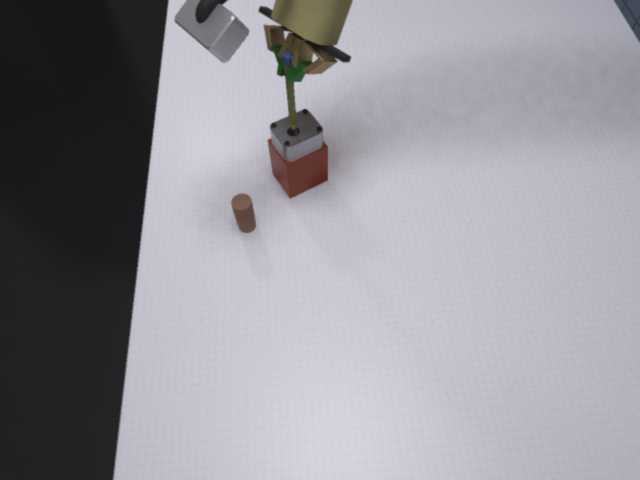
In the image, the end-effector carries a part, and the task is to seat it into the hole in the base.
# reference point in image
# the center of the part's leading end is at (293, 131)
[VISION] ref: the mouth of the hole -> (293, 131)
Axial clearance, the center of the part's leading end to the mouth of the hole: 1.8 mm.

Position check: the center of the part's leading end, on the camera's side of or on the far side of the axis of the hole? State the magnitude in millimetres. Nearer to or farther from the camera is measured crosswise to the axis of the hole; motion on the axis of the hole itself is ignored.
1.3 mm to the camera's side
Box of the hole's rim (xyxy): [286, 126, 299, 136]
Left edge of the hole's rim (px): (286, 132)
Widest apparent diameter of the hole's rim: 13 px
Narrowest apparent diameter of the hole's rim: 10 px
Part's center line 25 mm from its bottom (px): (292, 115)
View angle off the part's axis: 43°
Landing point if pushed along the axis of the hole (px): (293, 132)
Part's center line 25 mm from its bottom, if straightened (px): (292, 115)
